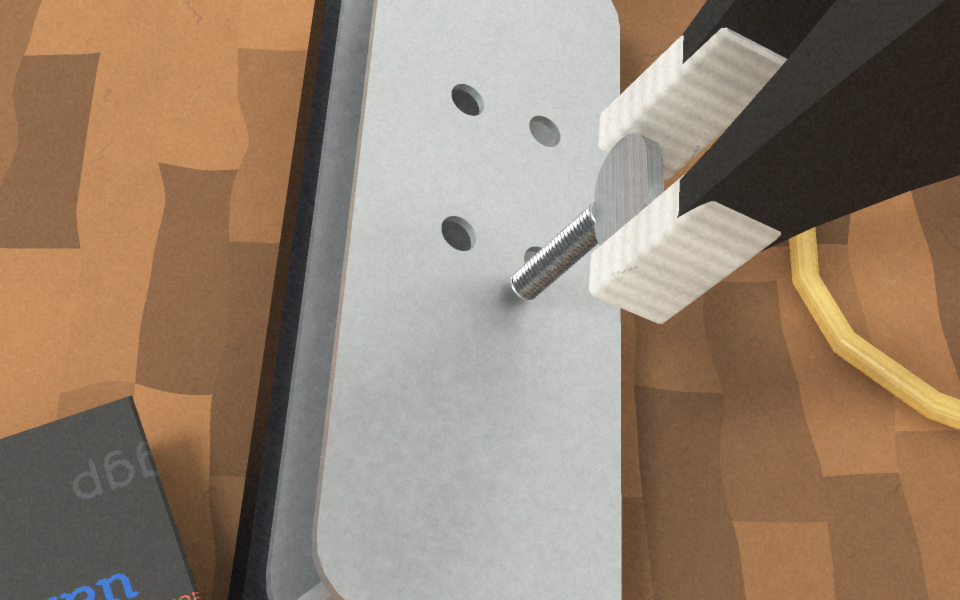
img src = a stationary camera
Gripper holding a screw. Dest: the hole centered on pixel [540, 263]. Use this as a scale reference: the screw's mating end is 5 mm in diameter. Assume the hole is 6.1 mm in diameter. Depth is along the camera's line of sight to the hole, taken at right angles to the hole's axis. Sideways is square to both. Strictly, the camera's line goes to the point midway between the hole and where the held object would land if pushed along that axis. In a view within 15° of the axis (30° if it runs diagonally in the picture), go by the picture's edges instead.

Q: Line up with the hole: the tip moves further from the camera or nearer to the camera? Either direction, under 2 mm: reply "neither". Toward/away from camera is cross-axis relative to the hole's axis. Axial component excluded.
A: Further

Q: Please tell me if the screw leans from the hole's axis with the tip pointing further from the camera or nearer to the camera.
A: Nearer

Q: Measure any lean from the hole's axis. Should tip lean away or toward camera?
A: away

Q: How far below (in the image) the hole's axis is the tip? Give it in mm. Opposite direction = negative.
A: 0.9
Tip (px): (523, 286)
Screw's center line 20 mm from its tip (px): (599, 220)
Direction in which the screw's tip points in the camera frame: [-0.52, 0.46, 0.72]
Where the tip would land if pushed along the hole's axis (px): (518, 291)
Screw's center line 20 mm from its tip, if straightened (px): (597, 222)
